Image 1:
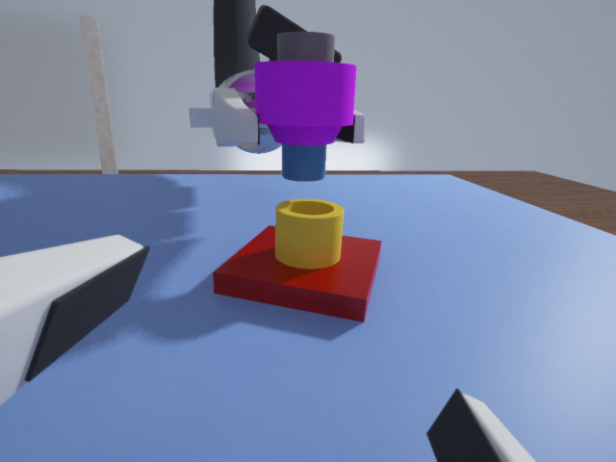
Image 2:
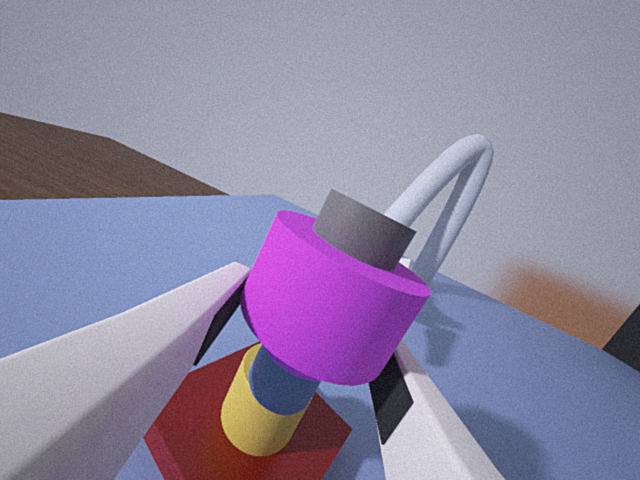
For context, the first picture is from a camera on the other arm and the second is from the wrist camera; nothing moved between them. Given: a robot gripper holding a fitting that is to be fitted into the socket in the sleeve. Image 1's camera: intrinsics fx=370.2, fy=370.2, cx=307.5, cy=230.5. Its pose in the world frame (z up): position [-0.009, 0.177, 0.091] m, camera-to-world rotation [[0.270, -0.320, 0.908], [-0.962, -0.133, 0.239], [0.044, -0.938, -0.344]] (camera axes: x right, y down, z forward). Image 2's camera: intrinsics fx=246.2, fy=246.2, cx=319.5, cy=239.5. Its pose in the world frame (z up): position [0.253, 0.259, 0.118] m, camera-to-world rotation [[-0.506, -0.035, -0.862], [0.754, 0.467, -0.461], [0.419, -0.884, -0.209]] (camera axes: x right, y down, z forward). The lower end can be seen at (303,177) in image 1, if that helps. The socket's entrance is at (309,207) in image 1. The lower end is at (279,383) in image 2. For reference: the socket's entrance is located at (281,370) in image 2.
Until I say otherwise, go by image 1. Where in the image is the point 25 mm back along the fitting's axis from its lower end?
(304,129)
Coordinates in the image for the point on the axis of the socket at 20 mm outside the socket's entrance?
(311,168)
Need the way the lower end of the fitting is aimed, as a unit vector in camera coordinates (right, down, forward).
[-0.02, 0.94, 0.35]
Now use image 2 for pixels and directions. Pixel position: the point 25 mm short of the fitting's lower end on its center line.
(309,327)
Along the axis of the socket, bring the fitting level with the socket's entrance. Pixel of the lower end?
(267,407)
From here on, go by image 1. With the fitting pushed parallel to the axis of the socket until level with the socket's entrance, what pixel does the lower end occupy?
(302,197)
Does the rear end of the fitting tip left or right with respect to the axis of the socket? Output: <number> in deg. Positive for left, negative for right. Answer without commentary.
1
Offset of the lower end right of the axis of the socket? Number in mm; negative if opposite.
-4.1
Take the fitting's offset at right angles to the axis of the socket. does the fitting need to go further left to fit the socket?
no
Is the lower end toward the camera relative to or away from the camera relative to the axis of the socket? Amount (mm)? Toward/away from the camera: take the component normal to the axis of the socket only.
18.9 mm away
